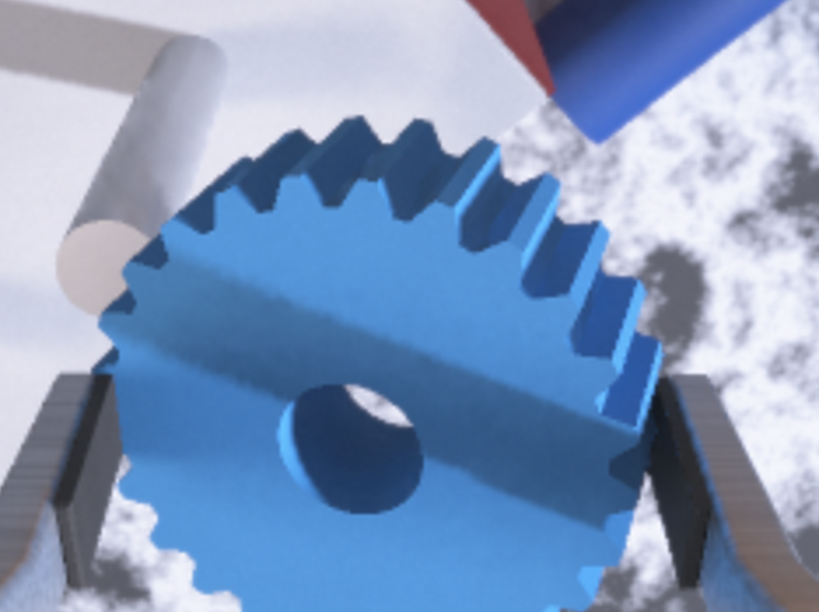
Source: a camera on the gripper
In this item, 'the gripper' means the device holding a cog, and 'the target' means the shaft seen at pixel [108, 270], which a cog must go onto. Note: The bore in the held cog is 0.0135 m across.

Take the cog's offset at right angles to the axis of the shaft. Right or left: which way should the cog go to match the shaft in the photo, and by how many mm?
Left, 31 mm
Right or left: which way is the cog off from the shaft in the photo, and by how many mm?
Right, 31 mm
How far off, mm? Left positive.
-31 mm
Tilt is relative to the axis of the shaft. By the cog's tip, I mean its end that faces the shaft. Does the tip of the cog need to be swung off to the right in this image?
No.
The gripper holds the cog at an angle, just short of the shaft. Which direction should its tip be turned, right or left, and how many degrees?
Left, 17 degrees
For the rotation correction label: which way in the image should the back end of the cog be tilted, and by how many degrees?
Right, 17°
